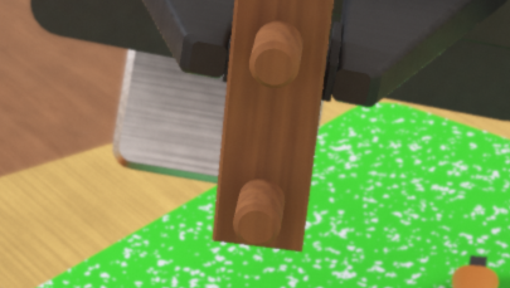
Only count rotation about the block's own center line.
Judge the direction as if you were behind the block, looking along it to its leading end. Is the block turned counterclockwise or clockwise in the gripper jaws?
Clockwise

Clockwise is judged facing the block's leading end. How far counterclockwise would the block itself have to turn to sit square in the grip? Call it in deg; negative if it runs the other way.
-4.0

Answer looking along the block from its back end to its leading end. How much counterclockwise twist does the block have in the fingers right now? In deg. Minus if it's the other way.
-4.0

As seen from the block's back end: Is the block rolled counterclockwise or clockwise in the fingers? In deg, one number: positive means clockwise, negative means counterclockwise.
4.0
